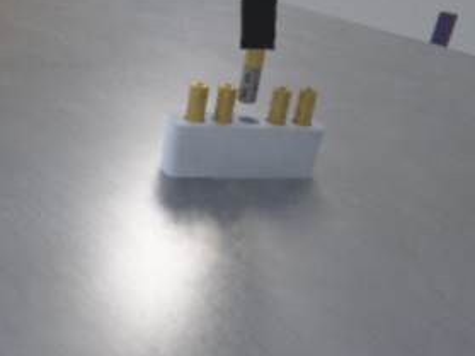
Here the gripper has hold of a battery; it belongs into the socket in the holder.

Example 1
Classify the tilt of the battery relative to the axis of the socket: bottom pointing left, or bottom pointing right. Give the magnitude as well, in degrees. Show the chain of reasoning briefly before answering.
Bottom at (246, 100)
30 mm back along its center line: (255, 50)
If it were straight, that would be at (256, 48)
The difference has a component of 0.3 px left
At about 1.86 px/mm, that's 0.3 / 1.86 = 0.2 mm
Its rear end leans asin(0.2 / 30) = 0° that way
Final answer: 0°
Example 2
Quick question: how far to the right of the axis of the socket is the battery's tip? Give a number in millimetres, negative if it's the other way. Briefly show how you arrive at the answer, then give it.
Bottom at (246, 100), socket at (249, 120)
Gap along the axis ≈ 11.8 mm
Pushed straight in, it lands at (242, 119)
Its miss has a component of 6.8 px left
Scale that way ≈ 1.75 px/mm
Offset = 6.8 / 1.75 = 3.9 mm
Final answer: -3.9
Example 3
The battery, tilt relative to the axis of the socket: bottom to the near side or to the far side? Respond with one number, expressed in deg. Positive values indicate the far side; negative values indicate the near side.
8
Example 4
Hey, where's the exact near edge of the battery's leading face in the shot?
(245, 104)
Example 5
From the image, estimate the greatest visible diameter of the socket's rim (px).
21 px
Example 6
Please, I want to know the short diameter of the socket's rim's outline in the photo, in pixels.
7 px
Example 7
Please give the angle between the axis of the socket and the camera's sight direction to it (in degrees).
70°
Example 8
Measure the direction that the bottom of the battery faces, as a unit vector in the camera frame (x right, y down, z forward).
[-0.09, 0.85, 0.52]
